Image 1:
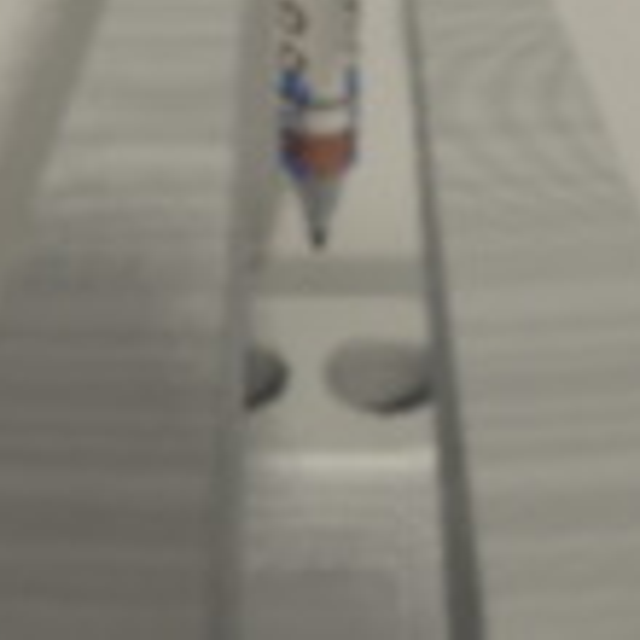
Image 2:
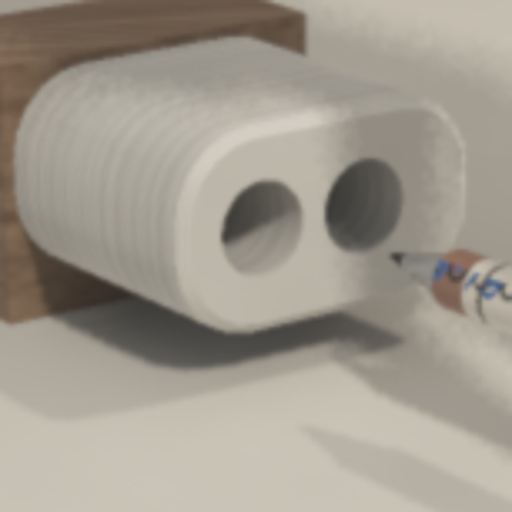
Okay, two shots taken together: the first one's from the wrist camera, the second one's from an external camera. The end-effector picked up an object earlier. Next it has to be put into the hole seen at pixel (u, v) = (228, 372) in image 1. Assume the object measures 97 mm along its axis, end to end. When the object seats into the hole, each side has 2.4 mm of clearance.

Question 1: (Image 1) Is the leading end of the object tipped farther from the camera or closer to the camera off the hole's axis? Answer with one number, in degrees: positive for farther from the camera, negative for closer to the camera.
1
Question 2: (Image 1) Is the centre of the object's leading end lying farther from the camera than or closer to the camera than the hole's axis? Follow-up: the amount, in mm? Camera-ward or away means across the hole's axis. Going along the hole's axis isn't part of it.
farther, 0.4 mm
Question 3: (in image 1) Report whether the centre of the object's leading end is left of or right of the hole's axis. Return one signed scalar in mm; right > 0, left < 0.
8.7
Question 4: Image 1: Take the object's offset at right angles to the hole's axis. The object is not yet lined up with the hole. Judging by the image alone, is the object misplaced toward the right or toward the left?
Toward the right
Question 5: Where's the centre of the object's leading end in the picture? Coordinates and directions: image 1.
(318,248)
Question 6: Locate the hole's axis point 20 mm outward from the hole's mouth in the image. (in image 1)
(226,228)
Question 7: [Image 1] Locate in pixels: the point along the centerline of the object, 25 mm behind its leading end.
(318,46)
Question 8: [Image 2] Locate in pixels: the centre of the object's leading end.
(392,255)
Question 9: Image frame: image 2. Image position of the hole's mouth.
(364,206)
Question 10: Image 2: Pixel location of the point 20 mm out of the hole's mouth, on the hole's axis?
(463,245)
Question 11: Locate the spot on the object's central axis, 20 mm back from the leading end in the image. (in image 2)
(498,294)
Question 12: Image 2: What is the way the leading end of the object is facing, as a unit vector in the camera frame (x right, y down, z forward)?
[-0.64, -0.27, 0.72]
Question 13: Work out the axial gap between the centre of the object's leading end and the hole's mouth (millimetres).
17.2 mm
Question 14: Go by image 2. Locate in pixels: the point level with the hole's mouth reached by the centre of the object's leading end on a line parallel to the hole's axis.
(307,222)
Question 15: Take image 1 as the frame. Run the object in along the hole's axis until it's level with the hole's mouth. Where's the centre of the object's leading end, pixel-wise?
(315,370)
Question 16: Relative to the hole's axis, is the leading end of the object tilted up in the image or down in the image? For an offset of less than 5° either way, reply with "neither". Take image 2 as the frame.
neither
